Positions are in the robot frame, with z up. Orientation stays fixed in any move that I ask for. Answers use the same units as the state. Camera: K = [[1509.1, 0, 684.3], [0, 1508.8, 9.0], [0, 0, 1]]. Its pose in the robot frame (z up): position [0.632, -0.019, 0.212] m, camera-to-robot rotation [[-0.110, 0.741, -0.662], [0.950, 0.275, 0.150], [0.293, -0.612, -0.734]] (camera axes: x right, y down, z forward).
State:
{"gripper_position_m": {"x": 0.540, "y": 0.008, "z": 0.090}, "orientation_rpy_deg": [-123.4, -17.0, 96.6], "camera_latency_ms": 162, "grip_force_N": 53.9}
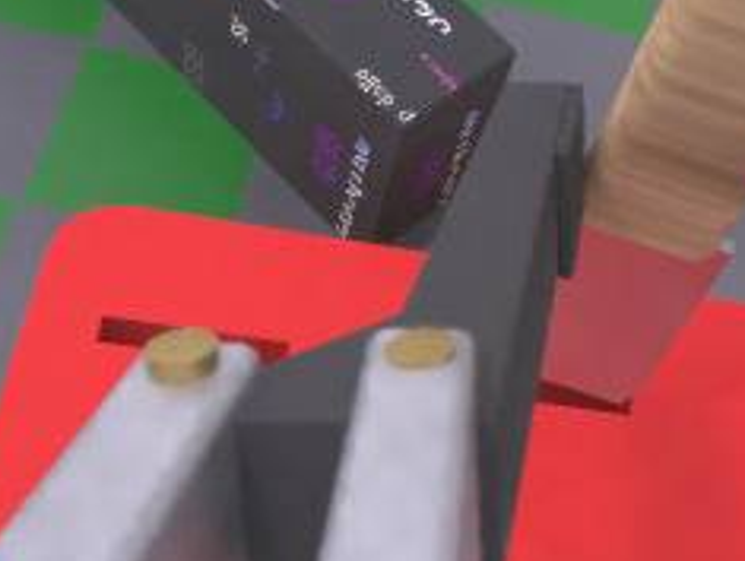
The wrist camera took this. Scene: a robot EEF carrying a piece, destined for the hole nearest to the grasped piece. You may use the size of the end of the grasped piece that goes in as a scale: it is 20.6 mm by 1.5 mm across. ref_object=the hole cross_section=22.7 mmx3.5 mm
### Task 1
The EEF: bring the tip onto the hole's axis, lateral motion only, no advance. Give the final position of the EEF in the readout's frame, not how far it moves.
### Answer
{"x": 0.538, "y": 0.009, "z": 0.090}

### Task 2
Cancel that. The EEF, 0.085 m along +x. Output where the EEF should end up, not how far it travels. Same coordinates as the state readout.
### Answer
{"x": 0.625, "y": 0.008, "z": 0.090}
